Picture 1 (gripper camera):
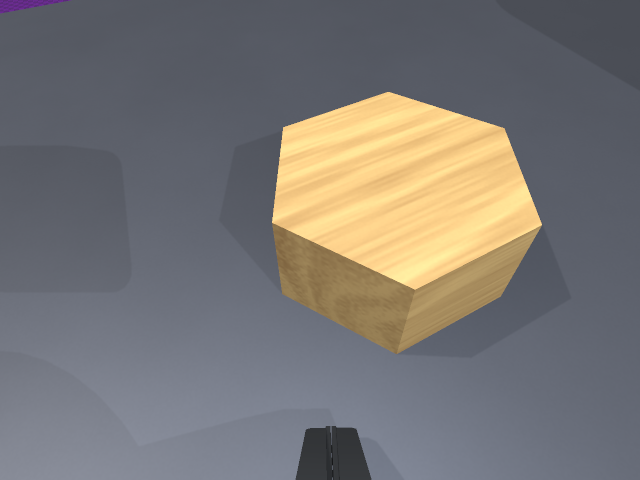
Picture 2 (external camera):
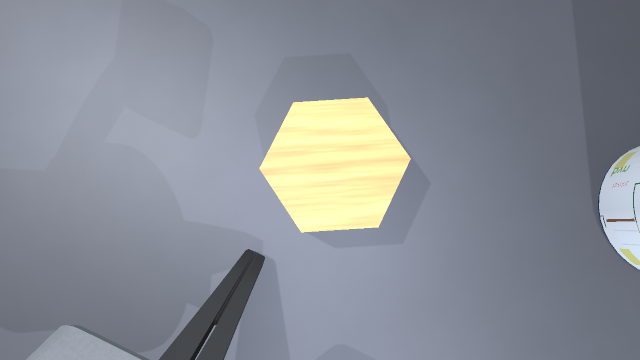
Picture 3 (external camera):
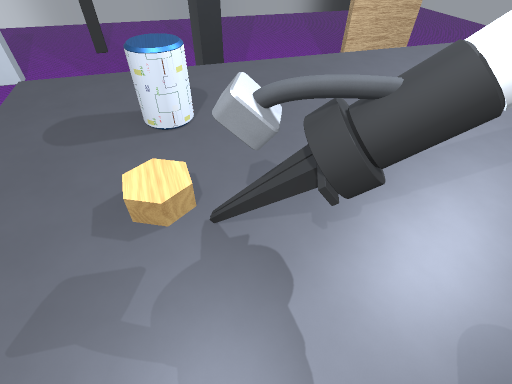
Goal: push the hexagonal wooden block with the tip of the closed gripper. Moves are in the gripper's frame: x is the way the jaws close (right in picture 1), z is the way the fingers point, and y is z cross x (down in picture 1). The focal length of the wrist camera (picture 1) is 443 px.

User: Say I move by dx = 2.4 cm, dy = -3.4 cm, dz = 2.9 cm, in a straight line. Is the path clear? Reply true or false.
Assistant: false

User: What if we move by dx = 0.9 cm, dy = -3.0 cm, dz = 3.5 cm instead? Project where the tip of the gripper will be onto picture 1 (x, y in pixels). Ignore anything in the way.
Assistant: (359, 270)

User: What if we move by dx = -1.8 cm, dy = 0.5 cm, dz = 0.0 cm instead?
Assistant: (251, 457)

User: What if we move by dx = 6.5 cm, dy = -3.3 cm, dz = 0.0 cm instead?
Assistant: (632, 293)
